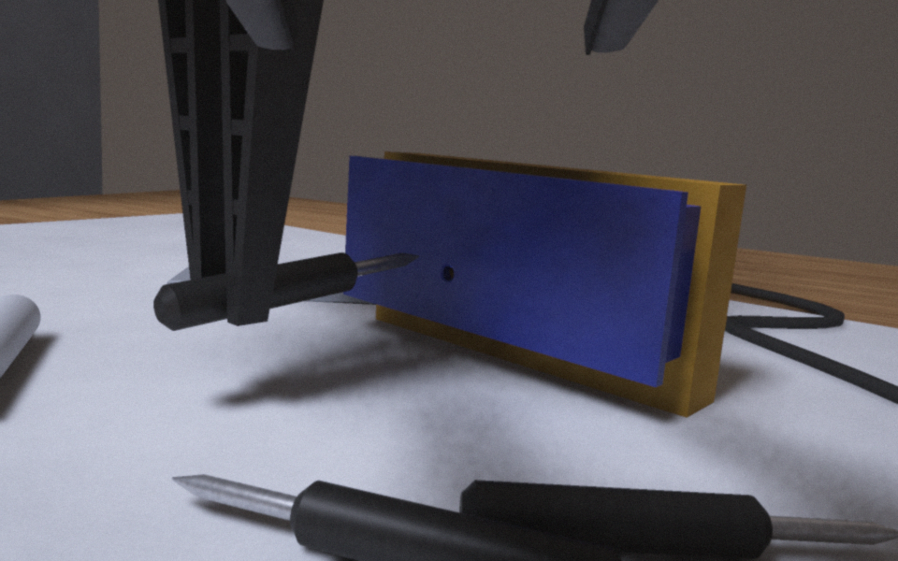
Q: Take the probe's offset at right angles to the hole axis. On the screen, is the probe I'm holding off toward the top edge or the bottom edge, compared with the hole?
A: top
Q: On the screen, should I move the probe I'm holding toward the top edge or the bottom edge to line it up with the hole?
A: bottom
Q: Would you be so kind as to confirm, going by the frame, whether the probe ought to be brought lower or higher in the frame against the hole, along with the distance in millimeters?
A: Lower, 5.4 mm
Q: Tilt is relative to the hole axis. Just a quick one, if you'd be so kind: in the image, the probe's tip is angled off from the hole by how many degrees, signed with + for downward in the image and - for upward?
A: -4°
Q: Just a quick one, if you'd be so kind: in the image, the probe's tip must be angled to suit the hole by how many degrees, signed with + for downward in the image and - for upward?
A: +4°
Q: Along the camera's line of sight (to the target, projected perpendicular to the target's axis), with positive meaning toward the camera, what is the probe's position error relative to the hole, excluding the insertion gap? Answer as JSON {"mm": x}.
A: {"mm": -2.6}
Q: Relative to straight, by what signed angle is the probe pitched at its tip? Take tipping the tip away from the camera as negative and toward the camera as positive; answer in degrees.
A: +4°
